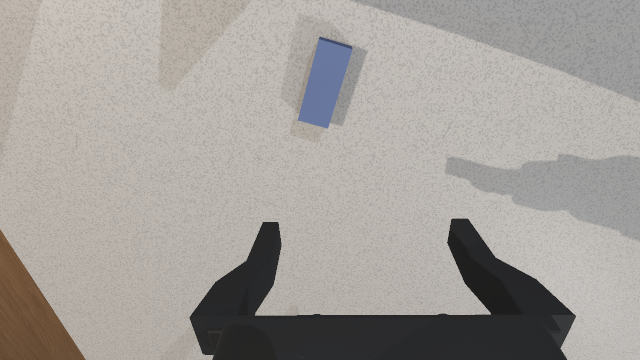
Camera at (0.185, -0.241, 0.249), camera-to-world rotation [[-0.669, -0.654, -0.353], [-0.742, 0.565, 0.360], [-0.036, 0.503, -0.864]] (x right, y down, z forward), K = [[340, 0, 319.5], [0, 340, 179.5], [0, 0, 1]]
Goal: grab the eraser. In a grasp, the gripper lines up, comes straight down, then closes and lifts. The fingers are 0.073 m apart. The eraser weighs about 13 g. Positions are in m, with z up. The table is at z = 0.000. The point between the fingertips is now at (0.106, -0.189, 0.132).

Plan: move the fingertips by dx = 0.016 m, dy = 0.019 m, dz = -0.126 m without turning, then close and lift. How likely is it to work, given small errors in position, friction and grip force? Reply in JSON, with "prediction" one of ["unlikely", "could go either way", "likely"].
{"prediction": "could go either way"}
